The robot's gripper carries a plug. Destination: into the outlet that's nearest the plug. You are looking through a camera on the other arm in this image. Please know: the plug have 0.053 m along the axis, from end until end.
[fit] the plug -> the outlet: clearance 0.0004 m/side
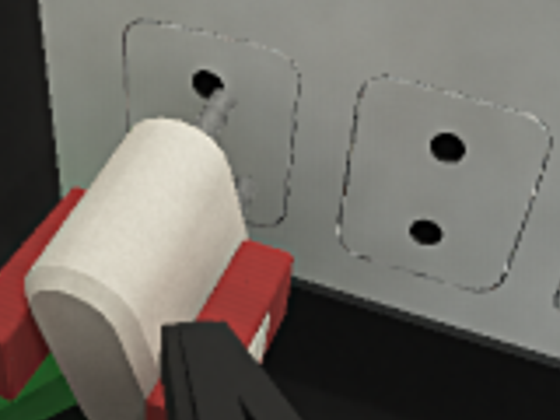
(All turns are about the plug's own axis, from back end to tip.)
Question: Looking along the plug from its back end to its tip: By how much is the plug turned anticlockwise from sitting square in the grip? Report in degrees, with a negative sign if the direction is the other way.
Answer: 14
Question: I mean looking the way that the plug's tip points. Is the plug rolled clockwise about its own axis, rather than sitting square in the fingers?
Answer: No
